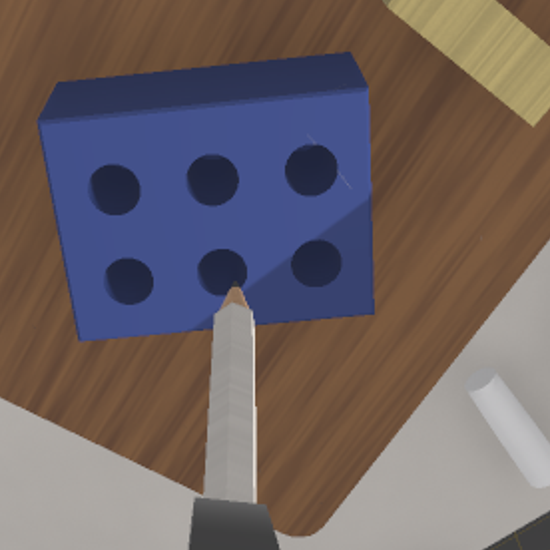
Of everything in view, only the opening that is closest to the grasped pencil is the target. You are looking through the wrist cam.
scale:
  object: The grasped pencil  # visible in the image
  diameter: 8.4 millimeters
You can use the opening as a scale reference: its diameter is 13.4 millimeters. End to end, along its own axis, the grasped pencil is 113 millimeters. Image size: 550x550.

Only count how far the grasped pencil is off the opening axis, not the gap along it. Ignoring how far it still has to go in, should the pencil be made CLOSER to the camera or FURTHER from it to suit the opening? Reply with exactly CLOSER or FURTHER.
CLOSER

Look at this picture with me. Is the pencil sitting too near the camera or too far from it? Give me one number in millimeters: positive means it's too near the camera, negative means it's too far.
-2.0 mm

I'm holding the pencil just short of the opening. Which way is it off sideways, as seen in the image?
Right.

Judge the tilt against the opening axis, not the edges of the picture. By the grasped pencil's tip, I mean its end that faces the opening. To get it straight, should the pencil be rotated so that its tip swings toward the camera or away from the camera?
Away from the camera

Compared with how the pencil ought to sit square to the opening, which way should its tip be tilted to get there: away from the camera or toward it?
Away from the camera

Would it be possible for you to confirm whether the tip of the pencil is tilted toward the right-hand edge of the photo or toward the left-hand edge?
It is tilted toward the right-hand edge.

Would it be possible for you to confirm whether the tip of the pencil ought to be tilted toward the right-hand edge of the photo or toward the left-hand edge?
It ought to be tilted toward the left-hand edge.

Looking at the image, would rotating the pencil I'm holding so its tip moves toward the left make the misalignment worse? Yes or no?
No
